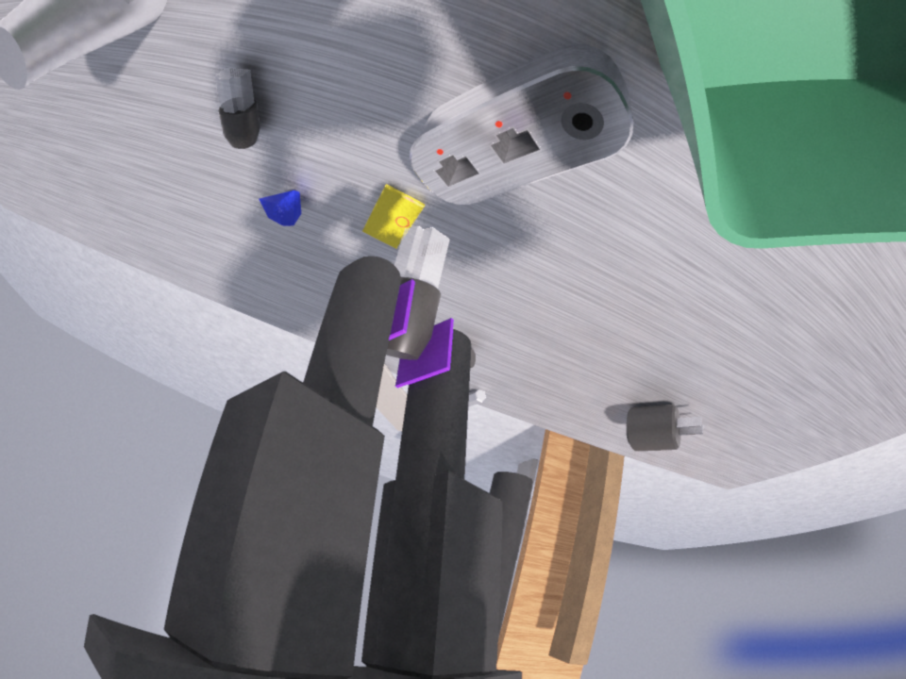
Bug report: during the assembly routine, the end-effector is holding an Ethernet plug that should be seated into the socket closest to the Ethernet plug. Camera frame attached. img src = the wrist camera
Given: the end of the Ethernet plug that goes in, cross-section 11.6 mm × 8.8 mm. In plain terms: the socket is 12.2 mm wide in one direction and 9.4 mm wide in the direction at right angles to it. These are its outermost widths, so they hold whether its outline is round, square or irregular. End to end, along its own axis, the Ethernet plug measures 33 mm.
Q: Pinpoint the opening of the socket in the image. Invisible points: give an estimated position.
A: (456, 171)

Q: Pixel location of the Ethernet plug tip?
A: (425, 236)

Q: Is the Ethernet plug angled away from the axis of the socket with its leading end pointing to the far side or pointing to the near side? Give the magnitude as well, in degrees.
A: 16.4° to the near side

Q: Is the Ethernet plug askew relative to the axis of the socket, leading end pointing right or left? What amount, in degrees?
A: 6.9° left

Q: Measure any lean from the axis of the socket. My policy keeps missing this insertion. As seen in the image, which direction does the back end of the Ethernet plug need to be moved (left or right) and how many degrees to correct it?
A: Left, 6.9 degrees

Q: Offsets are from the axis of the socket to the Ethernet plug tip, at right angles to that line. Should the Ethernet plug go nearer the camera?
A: Yes

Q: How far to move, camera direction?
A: 1.7 mm toward the camera.

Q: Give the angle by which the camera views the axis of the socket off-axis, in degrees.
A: 38.7

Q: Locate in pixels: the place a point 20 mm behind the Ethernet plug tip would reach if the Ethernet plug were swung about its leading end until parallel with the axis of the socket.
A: (402, 293)

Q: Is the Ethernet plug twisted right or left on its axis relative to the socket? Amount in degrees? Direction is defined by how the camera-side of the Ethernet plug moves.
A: 0.0°

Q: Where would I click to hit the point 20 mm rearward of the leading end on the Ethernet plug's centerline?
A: (407, 305)

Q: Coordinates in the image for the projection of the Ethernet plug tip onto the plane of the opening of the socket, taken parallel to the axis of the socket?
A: (452, 174)
